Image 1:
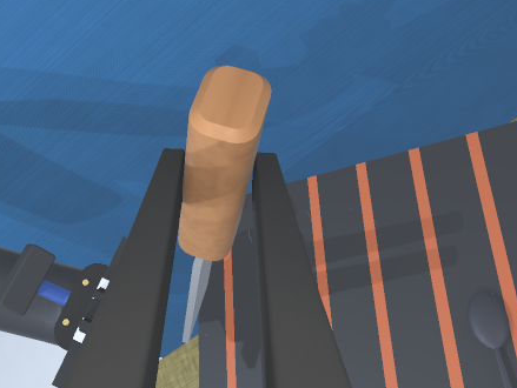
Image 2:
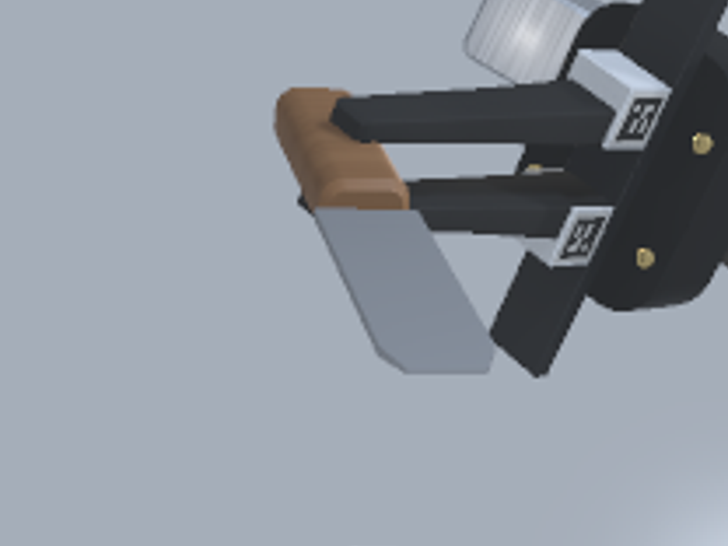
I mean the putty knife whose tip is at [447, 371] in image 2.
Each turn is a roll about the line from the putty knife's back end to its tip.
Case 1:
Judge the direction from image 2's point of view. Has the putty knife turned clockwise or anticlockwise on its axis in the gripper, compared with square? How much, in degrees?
Anticlockwise, 14 degrees
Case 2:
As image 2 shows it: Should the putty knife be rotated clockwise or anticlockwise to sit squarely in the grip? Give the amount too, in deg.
Clockwise, 14 degrees
